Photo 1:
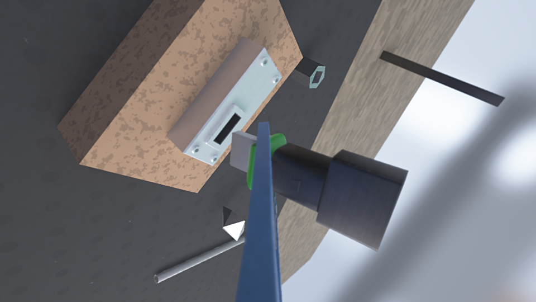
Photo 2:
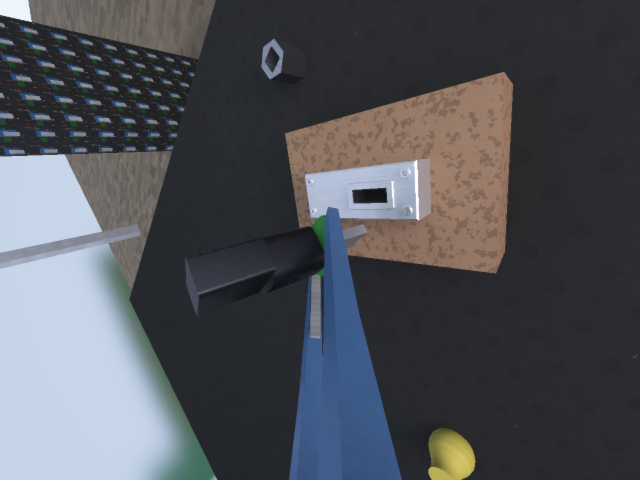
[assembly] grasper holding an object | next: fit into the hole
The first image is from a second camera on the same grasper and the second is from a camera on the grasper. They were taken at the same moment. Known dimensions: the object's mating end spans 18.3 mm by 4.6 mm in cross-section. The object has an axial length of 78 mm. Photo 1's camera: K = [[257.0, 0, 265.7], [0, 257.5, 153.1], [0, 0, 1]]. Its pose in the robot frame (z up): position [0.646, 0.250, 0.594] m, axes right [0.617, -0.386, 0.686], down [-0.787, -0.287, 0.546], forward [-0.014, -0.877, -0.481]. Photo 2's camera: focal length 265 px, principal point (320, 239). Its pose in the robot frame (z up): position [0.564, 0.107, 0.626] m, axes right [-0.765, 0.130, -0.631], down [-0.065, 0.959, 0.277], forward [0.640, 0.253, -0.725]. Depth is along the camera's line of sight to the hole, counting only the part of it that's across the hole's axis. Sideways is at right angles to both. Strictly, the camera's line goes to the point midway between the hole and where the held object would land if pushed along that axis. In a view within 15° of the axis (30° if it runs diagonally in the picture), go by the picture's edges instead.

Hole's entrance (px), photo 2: (369, 196)
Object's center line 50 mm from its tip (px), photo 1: (324, 184)
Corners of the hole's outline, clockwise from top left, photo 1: (235, 113), (240, 118), (220, 144), (213, 140)

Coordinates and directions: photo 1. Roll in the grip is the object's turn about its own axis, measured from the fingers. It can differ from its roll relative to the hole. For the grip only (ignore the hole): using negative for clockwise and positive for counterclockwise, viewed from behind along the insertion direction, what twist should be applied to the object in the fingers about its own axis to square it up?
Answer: 22°

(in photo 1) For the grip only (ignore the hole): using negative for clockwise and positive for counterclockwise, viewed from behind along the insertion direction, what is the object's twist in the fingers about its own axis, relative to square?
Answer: -22°
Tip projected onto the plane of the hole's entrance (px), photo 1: (206, 124)
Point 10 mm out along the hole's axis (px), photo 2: (359, 199)

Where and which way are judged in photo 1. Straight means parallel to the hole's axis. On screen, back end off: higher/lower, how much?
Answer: Higher, 15°
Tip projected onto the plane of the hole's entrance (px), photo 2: (378, 225)
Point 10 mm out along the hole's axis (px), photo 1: (237, 137)
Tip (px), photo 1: (233, 147)
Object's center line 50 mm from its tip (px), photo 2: (264, 266)
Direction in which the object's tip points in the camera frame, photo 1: [-0.83, -0.32, 0.46]
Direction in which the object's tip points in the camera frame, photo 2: [0.81, -0.25, 0.53]
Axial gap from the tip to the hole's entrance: 24 mm

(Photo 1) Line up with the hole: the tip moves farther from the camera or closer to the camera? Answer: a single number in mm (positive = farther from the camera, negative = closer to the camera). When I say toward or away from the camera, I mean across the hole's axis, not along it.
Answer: 16

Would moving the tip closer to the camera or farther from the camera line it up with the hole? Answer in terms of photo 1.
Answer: Farther

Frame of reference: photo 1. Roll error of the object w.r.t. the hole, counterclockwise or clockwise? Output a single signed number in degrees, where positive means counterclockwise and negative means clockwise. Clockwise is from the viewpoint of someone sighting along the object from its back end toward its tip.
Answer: 34

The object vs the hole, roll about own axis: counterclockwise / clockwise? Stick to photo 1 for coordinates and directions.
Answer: Counterclockwise
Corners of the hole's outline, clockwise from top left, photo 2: (352, 190), (385, 188), (386, 201), (354, 202)
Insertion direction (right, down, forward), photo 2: [0.63, -0.28, 0.73]
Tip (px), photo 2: (356, 236)
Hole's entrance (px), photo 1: (227, 129)
